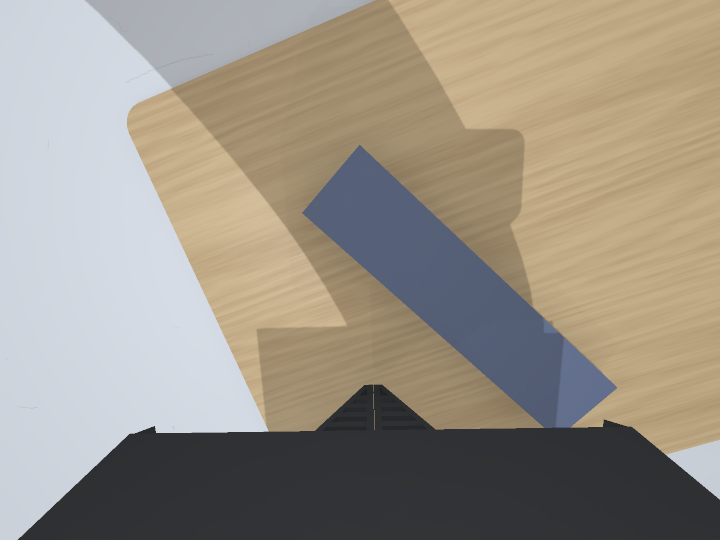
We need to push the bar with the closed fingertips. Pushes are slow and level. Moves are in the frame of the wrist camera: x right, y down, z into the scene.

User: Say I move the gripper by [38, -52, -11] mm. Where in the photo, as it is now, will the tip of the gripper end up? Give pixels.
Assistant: [465, 277]

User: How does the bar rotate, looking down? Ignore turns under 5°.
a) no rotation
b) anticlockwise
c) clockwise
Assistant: c

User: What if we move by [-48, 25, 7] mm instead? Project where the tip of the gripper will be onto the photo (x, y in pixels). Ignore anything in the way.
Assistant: [273, 437]
